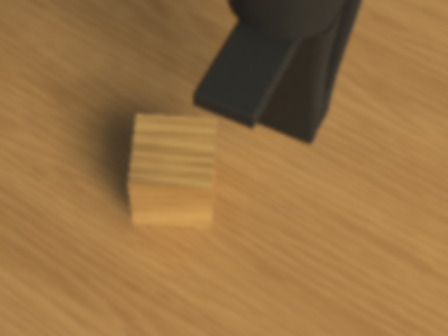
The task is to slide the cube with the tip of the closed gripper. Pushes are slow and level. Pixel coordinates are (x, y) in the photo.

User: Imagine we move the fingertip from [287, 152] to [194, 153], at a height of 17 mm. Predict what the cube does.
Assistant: It slides, and turns counterclockwise by about 20° (seen from above).
